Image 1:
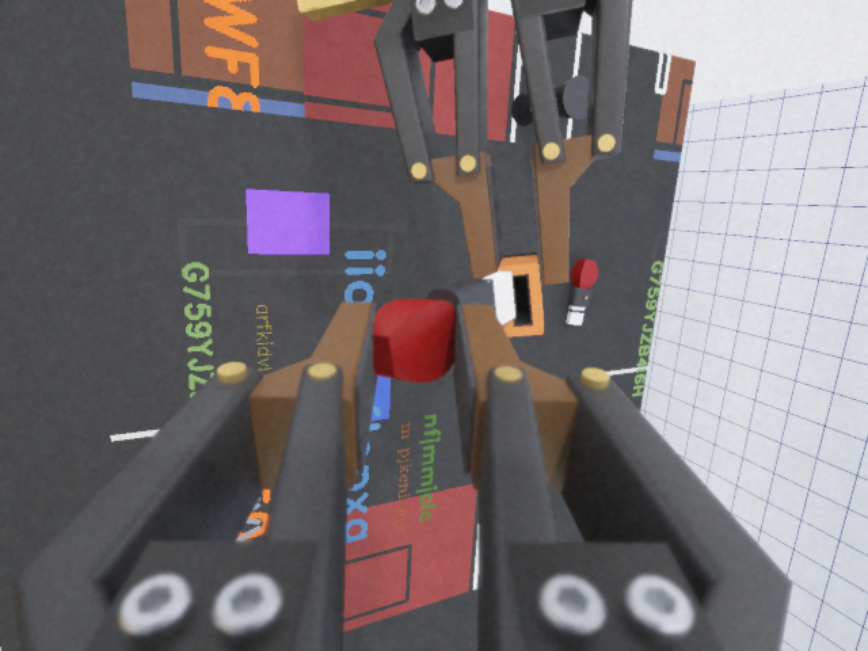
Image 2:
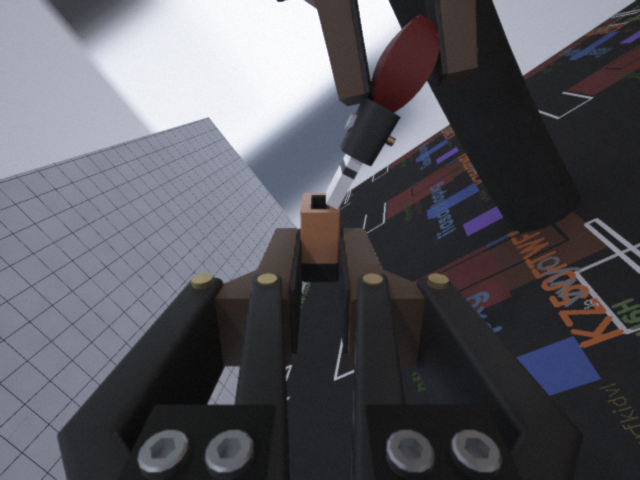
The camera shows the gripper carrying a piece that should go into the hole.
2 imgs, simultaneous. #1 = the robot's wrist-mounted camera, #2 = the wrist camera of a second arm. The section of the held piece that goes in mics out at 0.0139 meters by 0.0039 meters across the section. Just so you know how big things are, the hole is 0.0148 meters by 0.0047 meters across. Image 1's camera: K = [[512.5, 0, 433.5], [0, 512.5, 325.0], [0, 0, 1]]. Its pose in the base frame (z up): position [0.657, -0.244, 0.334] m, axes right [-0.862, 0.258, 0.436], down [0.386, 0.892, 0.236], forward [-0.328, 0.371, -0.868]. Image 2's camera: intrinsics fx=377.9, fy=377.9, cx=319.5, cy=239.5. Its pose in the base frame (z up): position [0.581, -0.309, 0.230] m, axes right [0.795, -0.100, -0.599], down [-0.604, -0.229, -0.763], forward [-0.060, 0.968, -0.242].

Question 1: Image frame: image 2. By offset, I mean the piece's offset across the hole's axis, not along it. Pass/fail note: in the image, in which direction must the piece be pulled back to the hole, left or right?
Left
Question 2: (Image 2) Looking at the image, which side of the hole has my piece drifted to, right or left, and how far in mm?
Right, 4 mm
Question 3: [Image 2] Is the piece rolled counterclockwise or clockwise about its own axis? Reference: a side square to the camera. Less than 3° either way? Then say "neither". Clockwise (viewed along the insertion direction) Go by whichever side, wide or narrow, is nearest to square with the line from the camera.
Counterclockwise
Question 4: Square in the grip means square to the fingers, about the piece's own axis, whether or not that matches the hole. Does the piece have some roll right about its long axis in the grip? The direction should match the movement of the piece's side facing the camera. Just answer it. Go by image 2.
Yes
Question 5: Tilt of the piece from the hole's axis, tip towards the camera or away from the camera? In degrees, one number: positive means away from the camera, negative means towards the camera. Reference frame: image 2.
-1.2
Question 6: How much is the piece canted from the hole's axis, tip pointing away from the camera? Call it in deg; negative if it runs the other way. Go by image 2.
-1.2
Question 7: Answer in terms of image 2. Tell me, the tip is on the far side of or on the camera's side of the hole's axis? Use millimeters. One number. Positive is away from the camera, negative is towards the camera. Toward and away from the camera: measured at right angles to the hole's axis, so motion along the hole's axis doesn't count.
-3
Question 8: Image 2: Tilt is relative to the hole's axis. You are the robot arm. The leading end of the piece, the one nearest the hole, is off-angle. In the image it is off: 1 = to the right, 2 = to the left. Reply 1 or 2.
2
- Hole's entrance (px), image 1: (521, 300)
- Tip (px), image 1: (508, 294)
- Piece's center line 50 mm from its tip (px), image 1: (396, 348)
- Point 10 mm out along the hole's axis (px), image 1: (519, 309)
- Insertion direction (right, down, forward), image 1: [0.19, -0.27, 0.94]
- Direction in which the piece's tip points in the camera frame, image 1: [0.61, -0.29, 0.74]
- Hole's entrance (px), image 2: (320, 201)
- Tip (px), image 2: (331, 200)
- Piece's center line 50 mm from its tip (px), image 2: (415, 42)
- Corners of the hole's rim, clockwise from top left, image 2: (313, 195), (326, 195), (327, 208), (312, 208)
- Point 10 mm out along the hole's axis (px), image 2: (320, 171)
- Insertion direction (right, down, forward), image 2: [0.00, 0.92, 0.38]
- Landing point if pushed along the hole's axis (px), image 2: (331, 204)
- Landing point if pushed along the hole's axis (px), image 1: (508, 293)
